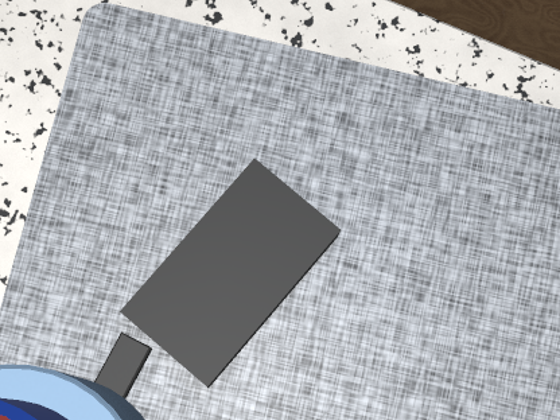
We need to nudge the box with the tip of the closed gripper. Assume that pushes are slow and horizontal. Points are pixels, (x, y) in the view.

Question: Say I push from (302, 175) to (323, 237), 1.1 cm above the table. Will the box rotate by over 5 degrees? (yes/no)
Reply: yes
